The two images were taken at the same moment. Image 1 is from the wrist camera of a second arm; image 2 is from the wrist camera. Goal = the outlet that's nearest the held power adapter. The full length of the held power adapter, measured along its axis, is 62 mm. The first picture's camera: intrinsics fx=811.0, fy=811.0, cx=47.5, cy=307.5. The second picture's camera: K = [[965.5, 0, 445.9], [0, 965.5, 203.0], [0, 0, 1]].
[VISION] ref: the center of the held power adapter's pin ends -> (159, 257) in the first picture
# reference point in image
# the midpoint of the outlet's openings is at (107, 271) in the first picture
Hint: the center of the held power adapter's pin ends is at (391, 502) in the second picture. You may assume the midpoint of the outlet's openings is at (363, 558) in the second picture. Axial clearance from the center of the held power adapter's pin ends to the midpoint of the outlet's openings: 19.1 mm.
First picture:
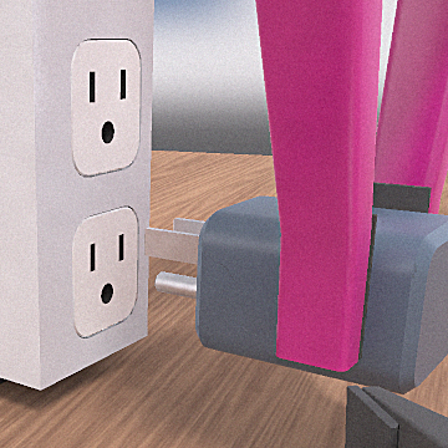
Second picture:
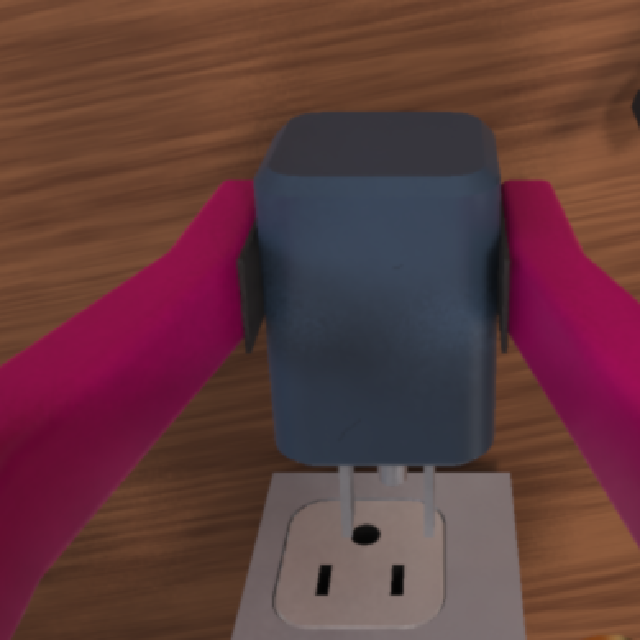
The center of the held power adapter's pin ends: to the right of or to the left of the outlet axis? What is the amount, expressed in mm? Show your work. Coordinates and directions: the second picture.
Tip at (391, 502), outlet at (363, 558)
Gap along the axis ≈ 19.1 mm
Pushed straight in, it lands at (393, 592)
Its miss has a component of 29.3 px to the right
Scale that way ≈ 5.77 px/mm
Offset = 29.3 / 5.77 = 5.1 mm
So: 5.1 mm right
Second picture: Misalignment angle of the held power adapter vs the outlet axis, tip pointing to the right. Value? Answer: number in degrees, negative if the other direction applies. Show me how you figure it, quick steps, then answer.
Tip at (391, 502)
50 mm back along its center line: (383, 222)
If it were straight, that would be at (383, 222)
The difference has a component of 0.0 px to the left
At about 7.05 px/mm, that's 0.0 / 7.05 = 0.0 mm
Its rear end leans asin(0.0 / 50) = 0° that way
So: 0
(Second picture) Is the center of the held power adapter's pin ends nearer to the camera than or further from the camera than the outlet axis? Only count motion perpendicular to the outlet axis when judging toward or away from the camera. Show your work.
The second picture: tip at (391, 502), outlet at (363, 558)
The first picture: tip at (159, 257), outlet at (107, 271)
Let g be the gap along the axis, d the offset away from the second picture's camera, and s the offset to the right in the second picture
s ≈ 5.1 mm
In the second picture it looks 8.1 mm out along the axis: 0.73 g + 0.68 d - 0.01 s = 8.1
In the first picture it looks -5.6 mm across the axis (down is positive): 0.91 d + 0.41 s = -5.6
Solving: g = 19.0 mm, d = -8.5 mm
So: nearer
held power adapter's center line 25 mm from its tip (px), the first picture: (258, 274)
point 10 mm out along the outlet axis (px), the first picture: (140, 278)
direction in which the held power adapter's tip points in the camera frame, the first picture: [-0.77, -0.18, 0.61]
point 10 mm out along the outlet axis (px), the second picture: (361, 513)
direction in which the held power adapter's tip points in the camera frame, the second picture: [0.00, 0.92, 0.39]
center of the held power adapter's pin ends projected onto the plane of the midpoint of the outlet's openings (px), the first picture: (93, 246)
